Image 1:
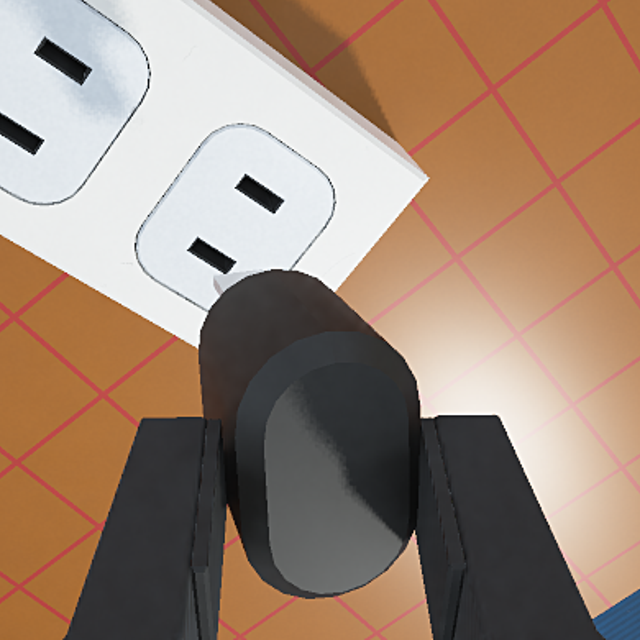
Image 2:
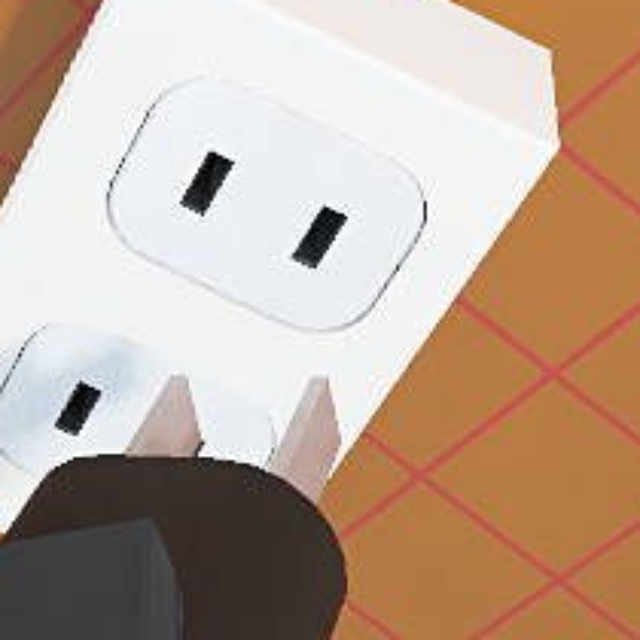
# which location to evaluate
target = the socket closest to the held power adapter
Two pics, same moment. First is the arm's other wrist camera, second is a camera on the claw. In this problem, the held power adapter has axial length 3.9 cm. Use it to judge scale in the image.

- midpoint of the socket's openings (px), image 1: (235, 225)
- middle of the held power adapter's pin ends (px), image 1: (240, 324)
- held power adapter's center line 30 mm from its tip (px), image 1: (308, 433)
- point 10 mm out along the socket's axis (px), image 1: (240, 251)
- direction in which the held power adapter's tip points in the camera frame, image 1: [-0.26, -0.25, 0.93]
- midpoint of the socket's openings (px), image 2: (263, 210)
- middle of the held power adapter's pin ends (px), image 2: (256, 405)
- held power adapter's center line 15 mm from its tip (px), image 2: (197, 520)
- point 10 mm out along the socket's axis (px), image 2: (250, 271)
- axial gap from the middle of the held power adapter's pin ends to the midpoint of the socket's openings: 26.9 mm
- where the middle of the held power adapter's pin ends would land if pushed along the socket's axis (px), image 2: (290, 219)
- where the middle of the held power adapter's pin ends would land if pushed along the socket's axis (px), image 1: (227, 241)
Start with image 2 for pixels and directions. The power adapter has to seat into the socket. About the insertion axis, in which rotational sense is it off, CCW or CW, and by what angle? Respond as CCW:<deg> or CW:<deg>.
CCW:39
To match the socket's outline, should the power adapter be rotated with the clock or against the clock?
with
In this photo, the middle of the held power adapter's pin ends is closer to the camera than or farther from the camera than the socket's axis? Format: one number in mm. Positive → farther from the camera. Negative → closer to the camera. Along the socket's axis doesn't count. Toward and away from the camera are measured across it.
0.4
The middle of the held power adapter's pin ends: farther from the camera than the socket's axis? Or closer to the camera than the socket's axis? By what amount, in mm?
farther, 0.4 mm
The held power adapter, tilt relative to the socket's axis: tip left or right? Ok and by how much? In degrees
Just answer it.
right, 11°
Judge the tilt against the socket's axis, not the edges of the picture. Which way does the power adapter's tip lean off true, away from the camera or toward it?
Away
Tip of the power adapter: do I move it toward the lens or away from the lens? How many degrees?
Toward the lens, 4°
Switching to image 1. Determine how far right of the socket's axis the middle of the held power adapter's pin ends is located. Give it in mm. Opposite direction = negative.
-1.8
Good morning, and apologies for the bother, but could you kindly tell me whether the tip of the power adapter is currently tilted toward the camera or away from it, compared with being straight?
Away
